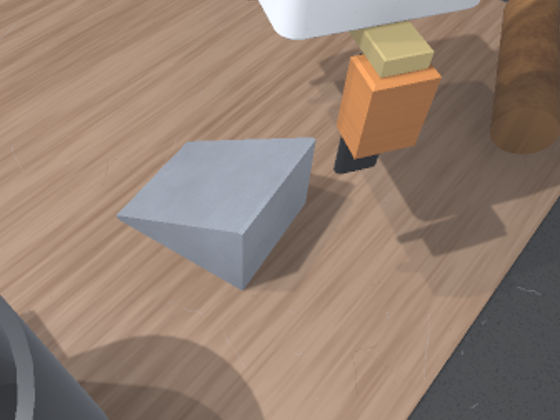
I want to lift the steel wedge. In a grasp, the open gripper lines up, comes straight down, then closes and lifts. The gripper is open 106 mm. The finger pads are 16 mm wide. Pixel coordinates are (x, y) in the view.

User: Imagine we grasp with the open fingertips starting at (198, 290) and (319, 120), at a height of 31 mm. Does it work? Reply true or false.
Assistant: true
